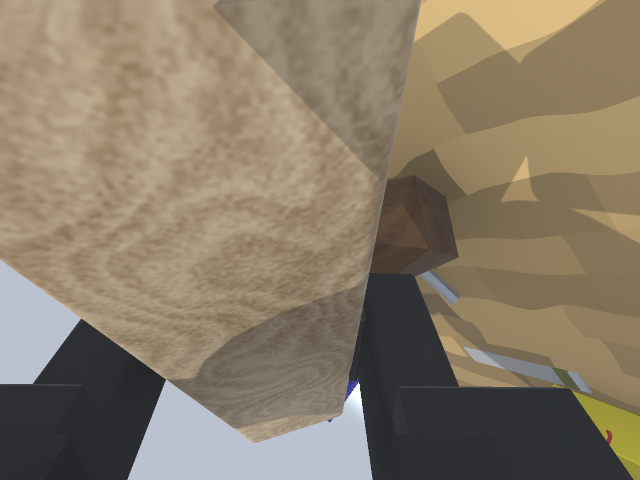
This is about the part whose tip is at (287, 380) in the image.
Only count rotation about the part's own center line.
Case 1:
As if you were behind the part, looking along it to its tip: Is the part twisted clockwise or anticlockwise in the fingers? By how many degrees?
16 deg anticlockwise
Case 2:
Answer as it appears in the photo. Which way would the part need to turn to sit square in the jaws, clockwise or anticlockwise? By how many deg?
16 deg clockwise
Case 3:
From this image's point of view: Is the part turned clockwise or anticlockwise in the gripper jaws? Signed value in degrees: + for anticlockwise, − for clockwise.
16
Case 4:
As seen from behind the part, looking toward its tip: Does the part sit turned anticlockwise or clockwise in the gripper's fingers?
Anticlockwise
